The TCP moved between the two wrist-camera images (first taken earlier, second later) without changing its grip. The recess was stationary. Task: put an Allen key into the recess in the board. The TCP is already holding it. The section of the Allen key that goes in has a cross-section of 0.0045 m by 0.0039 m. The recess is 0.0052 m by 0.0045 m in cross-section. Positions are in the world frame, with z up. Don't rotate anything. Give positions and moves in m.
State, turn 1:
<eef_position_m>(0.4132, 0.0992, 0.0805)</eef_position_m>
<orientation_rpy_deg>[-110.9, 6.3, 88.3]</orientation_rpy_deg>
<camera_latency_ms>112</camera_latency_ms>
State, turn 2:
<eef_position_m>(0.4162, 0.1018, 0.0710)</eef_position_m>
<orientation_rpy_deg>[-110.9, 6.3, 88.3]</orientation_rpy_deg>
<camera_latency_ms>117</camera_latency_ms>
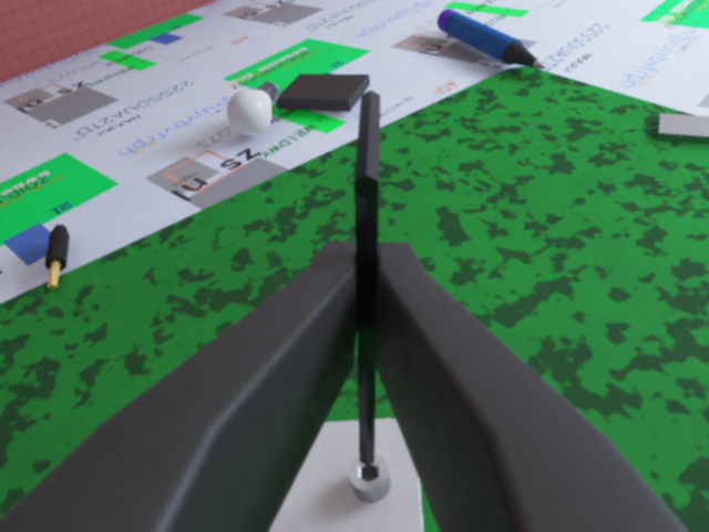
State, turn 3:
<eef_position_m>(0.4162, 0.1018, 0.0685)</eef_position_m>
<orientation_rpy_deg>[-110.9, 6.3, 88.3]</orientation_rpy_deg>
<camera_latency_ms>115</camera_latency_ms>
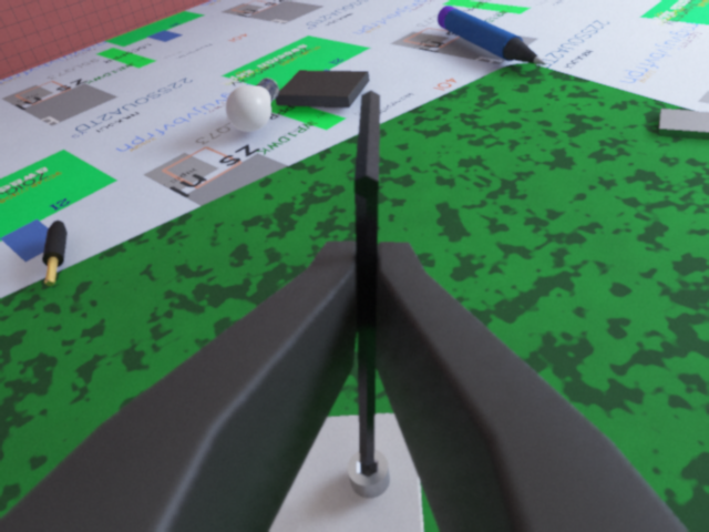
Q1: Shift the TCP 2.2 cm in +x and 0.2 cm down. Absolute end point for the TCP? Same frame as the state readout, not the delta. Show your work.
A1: Now at (0.4162, 0.1018, 0.0685)
Move by (0.0220, 0.0000, -0.0020)
x: 0.4162 + 0.0220 = 0.4382
y: 0.1018 + 0.0000 = 0.1018
z: 0.0685 - 0.0020 = 0.0665
Answer: (0.4382, 0.1018, 0.0665)
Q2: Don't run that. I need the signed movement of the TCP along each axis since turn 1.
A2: (0.0030, 0.0026, -0.0120)
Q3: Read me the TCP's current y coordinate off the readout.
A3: 0.1018
